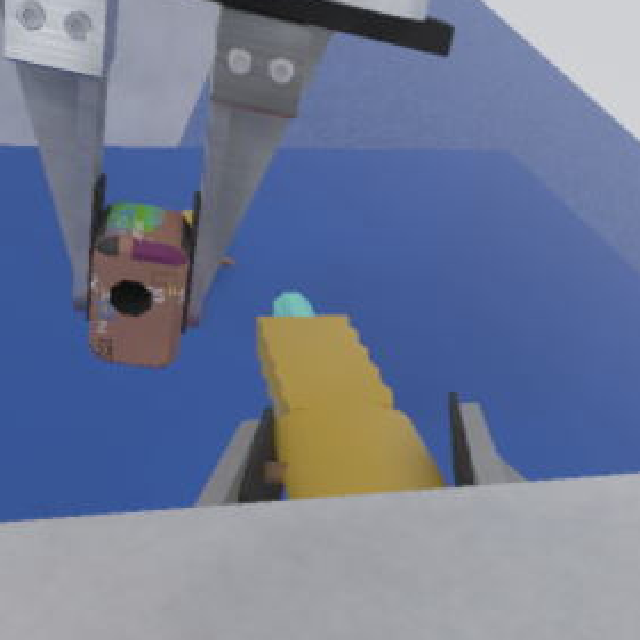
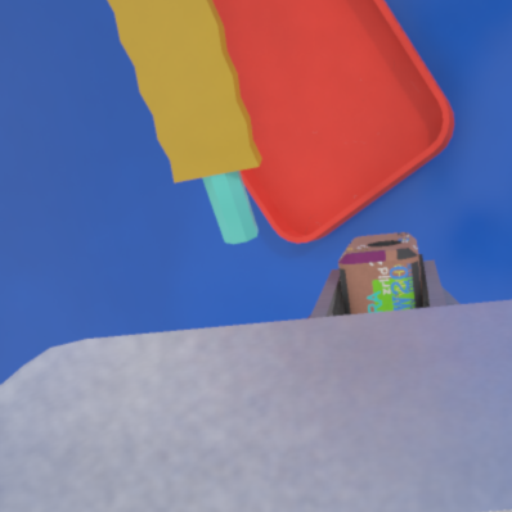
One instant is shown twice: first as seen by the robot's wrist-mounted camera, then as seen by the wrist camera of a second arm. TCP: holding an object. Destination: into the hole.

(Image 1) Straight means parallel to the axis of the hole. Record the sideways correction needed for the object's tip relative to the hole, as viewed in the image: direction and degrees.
Right, 5°

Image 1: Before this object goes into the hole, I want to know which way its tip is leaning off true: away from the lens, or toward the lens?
Away from the lens

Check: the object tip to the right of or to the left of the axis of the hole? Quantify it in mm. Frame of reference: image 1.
33.2 mm right
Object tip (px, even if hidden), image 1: x=290, y=308
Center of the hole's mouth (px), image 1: x=130, y=298
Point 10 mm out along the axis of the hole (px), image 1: x=126, y=324
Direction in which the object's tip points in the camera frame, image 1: [-0.25, -0.48, 0.84]
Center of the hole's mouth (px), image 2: x=384, y=243
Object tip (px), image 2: x=242, y=237
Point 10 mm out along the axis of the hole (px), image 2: x=380, y=203
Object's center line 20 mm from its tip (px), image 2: x=213, y=152
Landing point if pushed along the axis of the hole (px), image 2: x=246, y=261
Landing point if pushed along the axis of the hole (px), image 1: x=289, y=294
